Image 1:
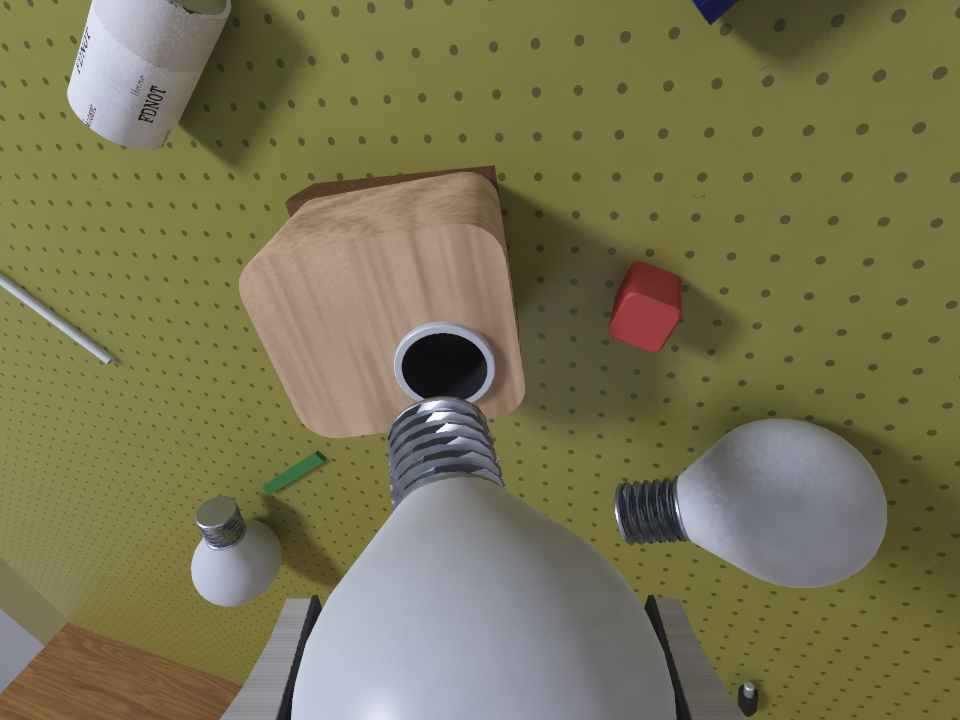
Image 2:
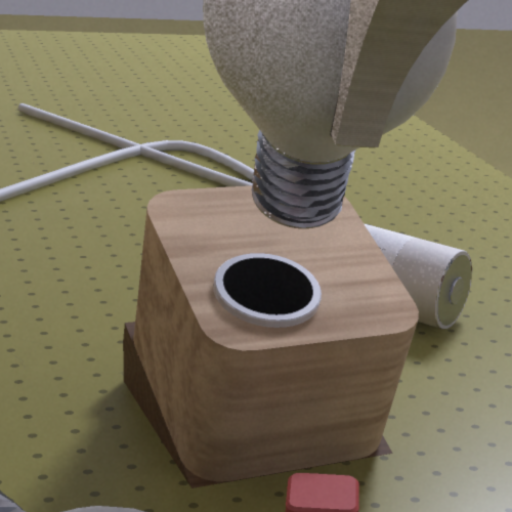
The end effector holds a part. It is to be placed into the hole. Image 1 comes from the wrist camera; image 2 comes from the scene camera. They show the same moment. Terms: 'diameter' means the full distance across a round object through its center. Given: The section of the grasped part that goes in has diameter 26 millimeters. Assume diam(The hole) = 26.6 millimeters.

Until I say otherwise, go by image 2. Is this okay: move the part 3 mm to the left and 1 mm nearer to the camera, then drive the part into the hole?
No. Tilt the part's back end 11° further from the camera, pivoting on its leading end. Then make that move, and guide it straight in.
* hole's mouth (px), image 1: [444, 369]
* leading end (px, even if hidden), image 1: [437, 431]
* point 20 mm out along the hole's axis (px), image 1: [440, 411]
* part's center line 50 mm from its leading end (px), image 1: [472, 630]
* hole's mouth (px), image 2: [268, 285]
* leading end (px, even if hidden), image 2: [296, 197]
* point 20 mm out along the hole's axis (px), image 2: [279, 230]
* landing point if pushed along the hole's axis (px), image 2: [278, 286]
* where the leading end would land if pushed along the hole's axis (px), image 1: [444, 361]
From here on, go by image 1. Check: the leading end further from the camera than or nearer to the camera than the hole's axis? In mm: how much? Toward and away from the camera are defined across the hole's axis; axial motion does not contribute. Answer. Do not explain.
nearer, 3 mm
